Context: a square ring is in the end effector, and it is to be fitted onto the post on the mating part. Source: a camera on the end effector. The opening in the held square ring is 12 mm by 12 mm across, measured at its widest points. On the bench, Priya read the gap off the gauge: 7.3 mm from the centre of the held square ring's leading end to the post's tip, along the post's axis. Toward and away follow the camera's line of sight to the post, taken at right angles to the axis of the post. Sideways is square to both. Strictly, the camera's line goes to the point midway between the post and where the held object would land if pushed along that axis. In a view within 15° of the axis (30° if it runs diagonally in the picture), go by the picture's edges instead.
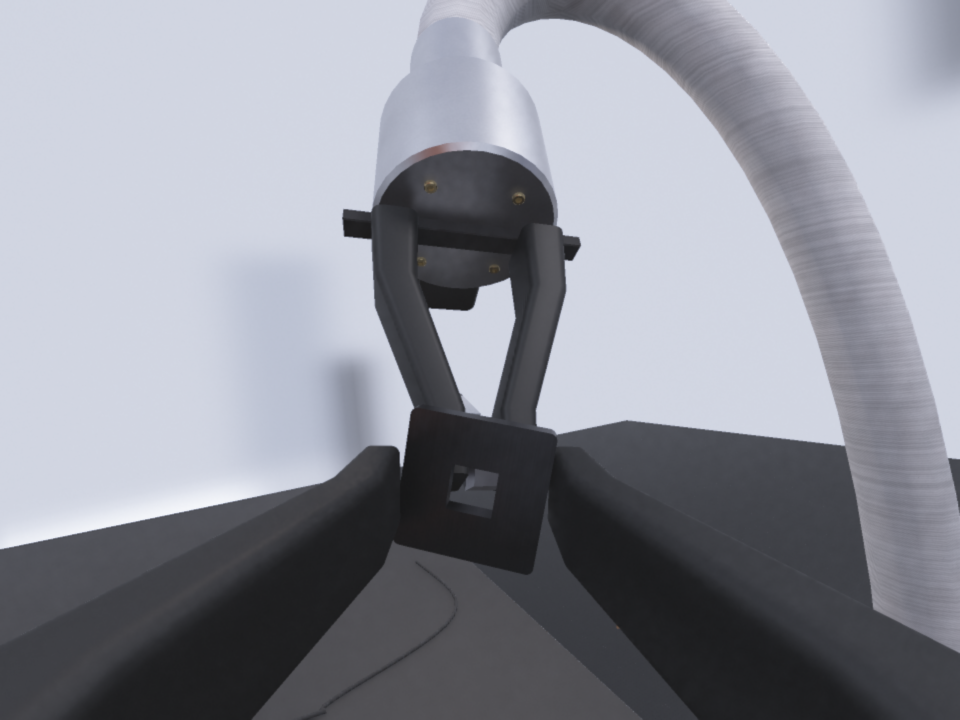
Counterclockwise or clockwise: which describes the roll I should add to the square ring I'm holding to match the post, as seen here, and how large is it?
Counterclockwise, 5°.

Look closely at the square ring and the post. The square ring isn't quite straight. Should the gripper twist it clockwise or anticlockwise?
anticlockwise

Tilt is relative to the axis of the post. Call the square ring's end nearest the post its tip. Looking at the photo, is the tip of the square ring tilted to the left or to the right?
To the right.

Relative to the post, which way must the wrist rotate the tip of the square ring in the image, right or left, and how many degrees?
Left, 18 degrees

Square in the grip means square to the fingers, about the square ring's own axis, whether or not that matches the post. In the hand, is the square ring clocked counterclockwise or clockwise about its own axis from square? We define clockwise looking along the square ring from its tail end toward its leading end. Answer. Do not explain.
clockwise

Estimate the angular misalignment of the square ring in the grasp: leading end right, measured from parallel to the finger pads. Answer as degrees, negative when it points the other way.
+9

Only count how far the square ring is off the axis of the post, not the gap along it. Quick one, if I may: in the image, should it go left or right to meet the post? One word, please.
right

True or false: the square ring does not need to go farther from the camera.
False
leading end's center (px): [474, 483]
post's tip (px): [486, 474]
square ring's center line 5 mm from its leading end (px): [471, 491]
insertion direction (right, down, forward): [-0.20, -0.09, 0.98]
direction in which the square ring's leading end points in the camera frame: [0.15, -0.10, 0.98]
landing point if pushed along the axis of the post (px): [469, 474]
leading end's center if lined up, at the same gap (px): [492, 483]
